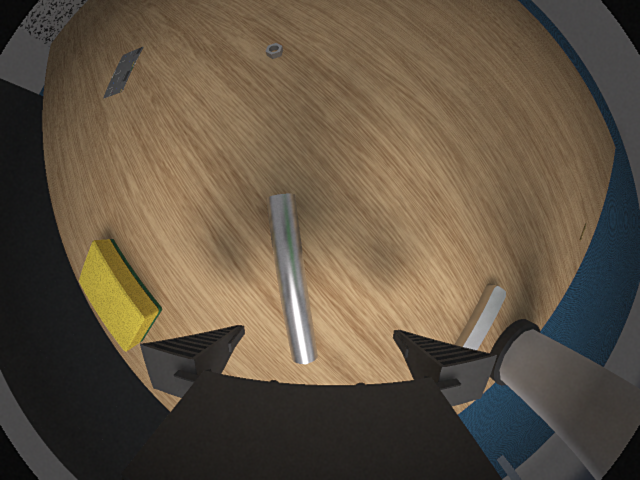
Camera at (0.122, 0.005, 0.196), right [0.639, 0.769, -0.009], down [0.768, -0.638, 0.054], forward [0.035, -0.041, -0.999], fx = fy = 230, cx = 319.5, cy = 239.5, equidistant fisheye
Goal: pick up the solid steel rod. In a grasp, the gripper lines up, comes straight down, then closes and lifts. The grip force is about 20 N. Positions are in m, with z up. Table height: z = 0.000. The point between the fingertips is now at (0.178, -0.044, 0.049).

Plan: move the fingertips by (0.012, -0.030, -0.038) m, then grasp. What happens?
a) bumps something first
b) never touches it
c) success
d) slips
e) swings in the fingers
e

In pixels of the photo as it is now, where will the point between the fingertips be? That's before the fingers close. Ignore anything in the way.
(302, 343)
